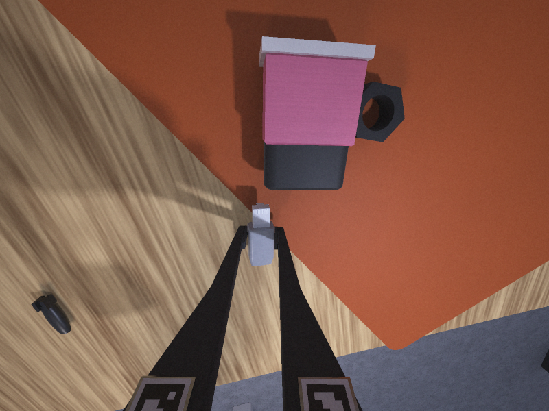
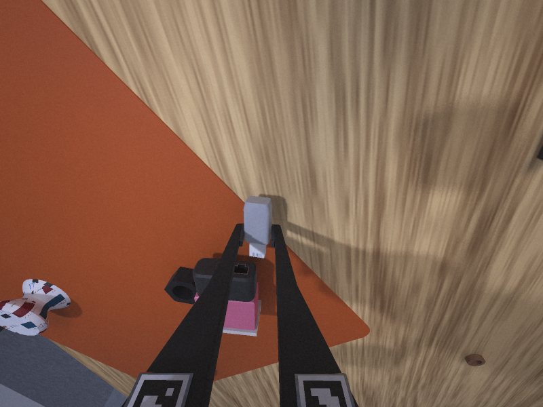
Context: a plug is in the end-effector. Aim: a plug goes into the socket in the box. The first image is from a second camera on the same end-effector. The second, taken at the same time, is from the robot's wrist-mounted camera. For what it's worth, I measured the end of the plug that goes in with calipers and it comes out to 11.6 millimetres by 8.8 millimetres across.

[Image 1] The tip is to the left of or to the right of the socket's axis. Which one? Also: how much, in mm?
Left, 14 mm
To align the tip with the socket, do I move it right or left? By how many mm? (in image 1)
Right, 14 mm
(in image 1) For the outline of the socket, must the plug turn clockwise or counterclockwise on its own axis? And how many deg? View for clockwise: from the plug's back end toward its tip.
Counterclockwise, 7 deg
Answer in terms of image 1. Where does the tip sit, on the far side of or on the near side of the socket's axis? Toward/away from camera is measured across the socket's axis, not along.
Far side
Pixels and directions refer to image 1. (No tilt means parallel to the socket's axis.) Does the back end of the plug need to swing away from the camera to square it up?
No
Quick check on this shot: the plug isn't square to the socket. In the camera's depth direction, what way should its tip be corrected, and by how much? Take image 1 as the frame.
Away from the camera, 5°
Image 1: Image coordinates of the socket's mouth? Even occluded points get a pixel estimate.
(282, 186)
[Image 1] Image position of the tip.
(261, 206)
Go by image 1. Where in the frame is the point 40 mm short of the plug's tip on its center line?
(260, 253)
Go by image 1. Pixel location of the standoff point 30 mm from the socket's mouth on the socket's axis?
(281, 227)
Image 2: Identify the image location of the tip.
(257, 254)
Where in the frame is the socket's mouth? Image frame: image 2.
(240, 269)
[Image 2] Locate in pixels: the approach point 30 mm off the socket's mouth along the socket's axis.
(238, 241)
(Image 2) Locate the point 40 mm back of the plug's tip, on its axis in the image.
(258, 209)
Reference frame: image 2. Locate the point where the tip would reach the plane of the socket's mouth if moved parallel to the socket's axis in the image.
(257, 268)
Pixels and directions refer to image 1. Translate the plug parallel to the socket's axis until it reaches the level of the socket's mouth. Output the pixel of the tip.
(261, 185)
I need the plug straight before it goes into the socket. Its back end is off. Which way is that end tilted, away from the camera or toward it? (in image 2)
Away from the camera.
